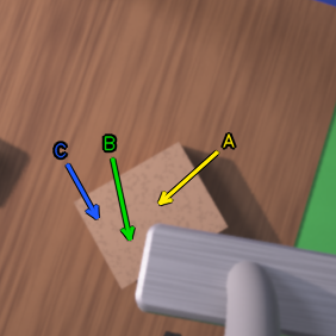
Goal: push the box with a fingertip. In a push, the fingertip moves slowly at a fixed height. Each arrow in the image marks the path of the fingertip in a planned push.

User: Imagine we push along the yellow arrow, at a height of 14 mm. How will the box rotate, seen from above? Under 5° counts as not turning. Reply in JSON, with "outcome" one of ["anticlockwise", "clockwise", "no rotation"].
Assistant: {"outcome": "no rotation"}
